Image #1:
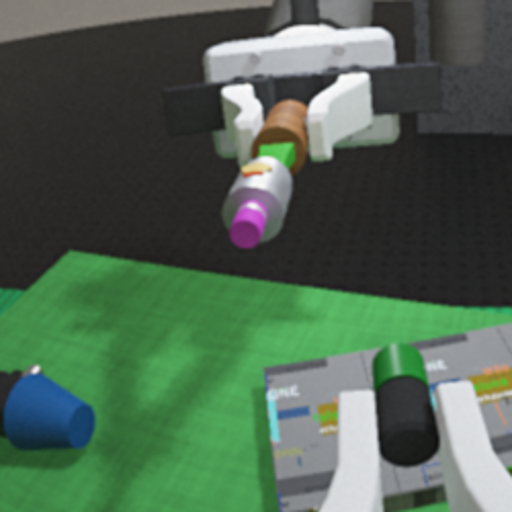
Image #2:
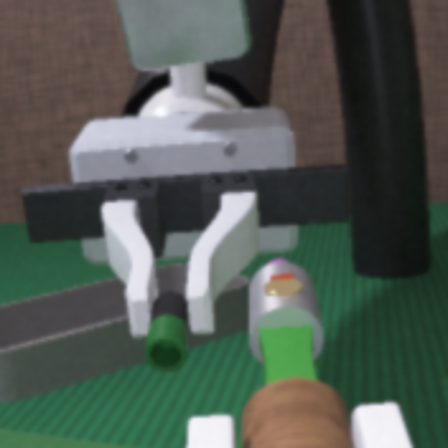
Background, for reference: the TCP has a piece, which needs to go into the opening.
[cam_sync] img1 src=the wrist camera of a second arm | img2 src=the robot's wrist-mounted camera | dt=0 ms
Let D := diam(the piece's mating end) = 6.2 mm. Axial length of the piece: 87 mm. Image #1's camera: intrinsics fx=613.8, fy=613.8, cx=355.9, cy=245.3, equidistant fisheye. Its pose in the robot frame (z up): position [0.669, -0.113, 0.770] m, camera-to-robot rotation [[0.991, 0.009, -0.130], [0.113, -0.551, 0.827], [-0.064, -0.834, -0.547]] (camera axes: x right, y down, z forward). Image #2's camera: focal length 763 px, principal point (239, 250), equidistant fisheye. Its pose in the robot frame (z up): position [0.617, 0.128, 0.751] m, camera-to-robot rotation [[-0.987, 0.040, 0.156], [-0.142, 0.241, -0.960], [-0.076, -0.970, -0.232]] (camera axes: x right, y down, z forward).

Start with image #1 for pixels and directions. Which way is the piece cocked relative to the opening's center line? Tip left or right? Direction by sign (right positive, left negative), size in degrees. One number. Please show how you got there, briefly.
Tip at (245, 234)
50 mm back along its center line: (276, 156)
If it were straight, that would be at (273, 164)
The difference has a component of 2.9 px right
At about 3.77 px/mm, that's 2.9 / 3.77 = 0.8 mm
Its back end leans asin(0.8 / 50) = 1° that way, so its tip points left
Answer: -1
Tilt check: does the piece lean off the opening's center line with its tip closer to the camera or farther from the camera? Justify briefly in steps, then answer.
Tip at (245, 234)
50 mm back along its center line: (276, 156)
If it were straight, that would be at (273, 164)
The difference has a component of 7.9 px closer to the camera
At about 3.65 px/mm, that's 7.9 / 3.65 = 2.2 mm
Its back end leans asin(2.2 / 50) = 3° that way, so its tip points farther from the camera
Answer: farther
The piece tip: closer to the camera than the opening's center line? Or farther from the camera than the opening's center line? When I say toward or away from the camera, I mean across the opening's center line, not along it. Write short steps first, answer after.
Image #1: tip at (245, 234), opening at (397, 364)
Image #2: tip at (279, 272), opening at (165, 355)
Let g be the gap along the axis, d the offset away from image #1's camera, and s the offset to the right in image #1
s ≈ -30.2 mm
In image #1 it looks 27.7 mm out along the axis: 0.56 g - 0.81 d - 0.19 s = 27.7
In image #2 it looks -19.5 mm out along the axis: 0.53 g + 0.79 d + 0.31 s = -19.5
Solving: g = 10.5 mm, d = -19.9 mm
Answer: closer
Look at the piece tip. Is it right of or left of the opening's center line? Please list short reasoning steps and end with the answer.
Tip at (245, 234), opening at (397, 364)
Gap along the axis ≈ 10.6 mm
Pushed straight in, it lands at (236, 256)
Its miss has a component of 169.2 px left
Scale that way ≈ 5.6 px/mm
Offset = 169.2 / 5.6 = 30.2 mm
Answer: left
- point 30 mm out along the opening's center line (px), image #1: (387, 291)
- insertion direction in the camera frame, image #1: [0.02, 0.39, -0.92]
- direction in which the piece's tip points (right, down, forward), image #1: [0.00, 0.42, -0.91]
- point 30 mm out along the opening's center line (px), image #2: (155, 434)
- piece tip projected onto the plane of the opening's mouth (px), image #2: (276, 251)
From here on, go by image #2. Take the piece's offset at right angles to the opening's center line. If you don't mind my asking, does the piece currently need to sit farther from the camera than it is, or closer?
farther
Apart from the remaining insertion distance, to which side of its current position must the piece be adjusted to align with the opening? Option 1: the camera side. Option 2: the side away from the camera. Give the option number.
2
